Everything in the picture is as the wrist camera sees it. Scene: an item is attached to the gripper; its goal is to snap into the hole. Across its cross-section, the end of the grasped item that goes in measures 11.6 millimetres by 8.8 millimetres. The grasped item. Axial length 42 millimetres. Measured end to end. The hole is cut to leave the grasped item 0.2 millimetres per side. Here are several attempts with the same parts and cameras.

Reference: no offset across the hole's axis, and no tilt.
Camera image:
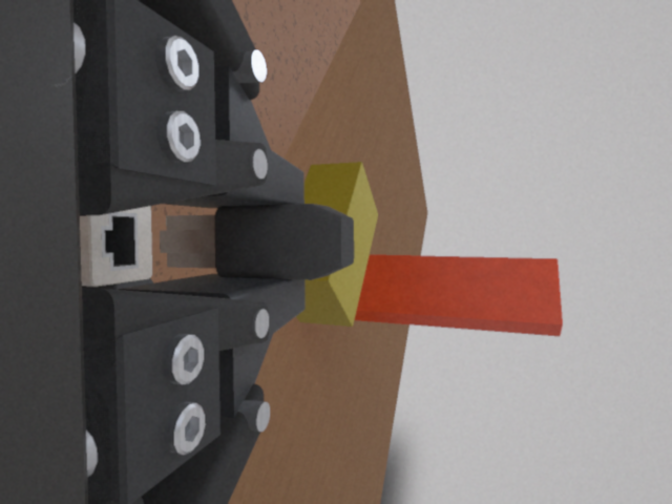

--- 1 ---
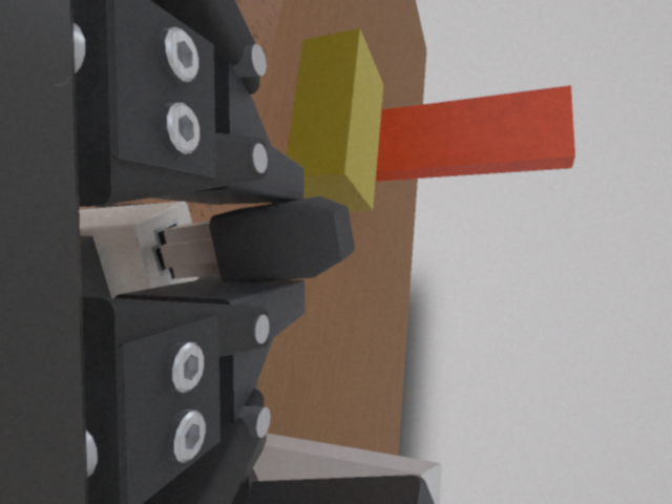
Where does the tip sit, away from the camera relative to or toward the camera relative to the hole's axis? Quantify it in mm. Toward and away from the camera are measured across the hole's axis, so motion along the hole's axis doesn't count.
Toward, 2 mm
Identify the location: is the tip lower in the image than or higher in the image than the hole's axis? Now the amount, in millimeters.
0 mm
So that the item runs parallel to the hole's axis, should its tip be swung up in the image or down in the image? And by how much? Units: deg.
Up, 4°
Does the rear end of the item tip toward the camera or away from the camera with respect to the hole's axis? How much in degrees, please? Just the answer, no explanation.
Toward, 2°
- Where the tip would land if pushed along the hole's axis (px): (168, 251)

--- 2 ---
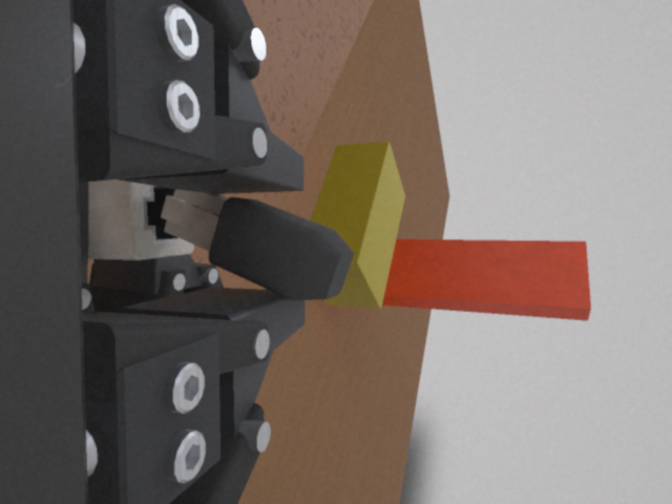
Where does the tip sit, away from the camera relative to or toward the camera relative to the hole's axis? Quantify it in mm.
Away, 1 mm
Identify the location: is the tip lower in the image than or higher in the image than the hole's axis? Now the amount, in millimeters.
Higher, 1 mm
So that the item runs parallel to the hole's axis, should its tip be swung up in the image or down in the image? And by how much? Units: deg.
Down, 20°
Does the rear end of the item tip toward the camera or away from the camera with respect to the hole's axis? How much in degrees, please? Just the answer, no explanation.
0°
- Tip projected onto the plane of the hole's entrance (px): (169, 207)

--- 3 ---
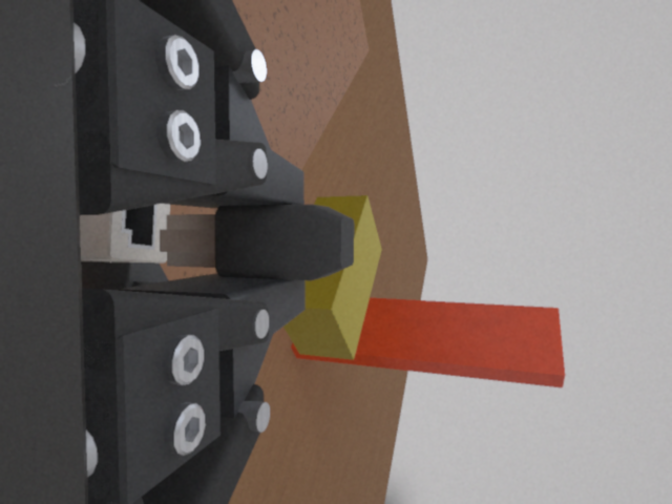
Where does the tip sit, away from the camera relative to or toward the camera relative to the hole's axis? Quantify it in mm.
Toward, 2 mm
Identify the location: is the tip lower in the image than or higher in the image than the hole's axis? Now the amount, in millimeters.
Lower, 5 mm
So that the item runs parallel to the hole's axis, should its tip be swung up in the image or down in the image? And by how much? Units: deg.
Down, 1°
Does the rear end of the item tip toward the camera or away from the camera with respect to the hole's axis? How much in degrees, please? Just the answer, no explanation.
0°
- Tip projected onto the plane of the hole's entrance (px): (137, 240)

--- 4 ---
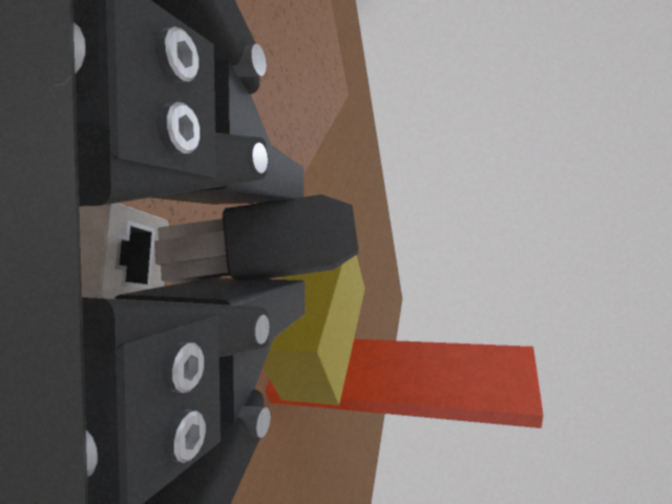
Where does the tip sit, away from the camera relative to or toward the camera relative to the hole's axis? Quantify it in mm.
Away, 2 mm
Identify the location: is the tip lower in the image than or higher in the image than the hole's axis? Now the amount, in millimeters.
0 mm
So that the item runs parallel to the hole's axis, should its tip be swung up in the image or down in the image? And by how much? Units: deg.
Up, 7°
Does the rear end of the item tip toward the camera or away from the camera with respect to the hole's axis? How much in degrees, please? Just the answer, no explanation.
Away, 14°
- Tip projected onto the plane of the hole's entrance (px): (144, 256)

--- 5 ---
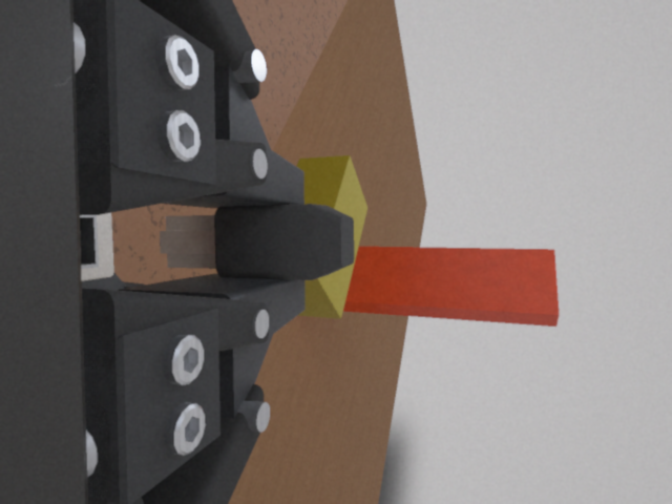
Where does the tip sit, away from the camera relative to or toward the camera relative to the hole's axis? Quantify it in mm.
0 mm
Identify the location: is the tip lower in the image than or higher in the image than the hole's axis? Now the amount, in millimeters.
0 mm
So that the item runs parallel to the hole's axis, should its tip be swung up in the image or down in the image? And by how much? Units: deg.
0°
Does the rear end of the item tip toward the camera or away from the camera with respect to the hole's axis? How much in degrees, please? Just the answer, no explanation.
0°
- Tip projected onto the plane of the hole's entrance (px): (82, 241)

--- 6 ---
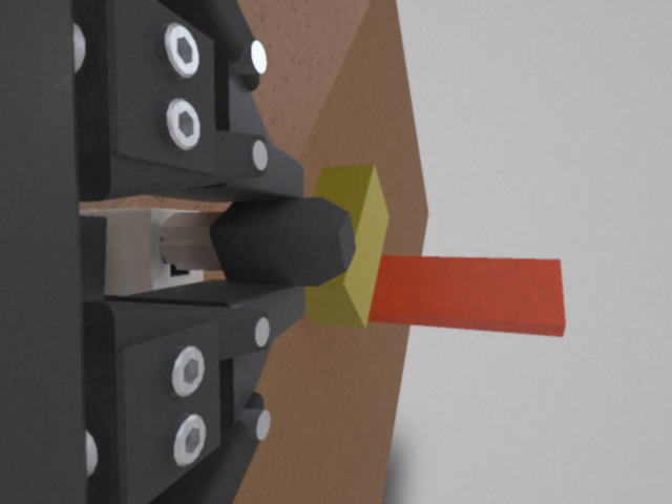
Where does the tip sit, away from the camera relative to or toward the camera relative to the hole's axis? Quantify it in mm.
Toward, 4 mm
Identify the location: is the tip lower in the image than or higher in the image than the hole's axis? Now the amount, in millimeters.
Higher, 2 mm
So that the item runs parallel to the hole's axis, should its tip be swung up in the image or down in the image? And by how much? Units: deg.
0°
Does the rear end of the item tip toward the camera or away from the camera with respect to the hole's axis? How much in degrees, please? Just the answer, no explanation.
0°
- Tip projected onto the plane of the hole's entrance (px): (168, 241)

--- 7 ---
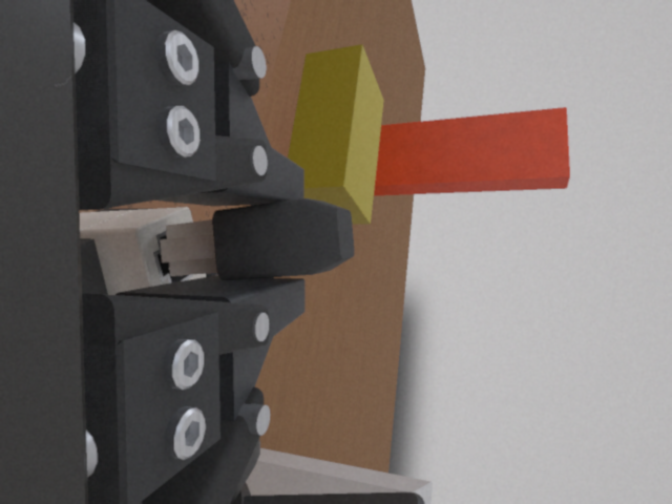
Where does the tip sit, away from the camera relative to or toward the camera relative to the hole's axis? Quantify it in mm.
Toward, 1 mm
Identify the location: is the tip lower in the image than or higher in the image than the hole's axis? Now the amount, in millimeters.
Higher, 2 mm
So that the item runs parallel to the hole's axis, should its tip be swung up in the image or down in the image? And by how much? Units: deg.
Up, 4°
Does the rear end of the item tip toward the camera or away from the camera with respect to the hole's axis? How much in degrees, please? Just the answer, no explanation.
Toward, 1°
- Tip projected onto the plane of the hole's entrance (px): (171, 250)
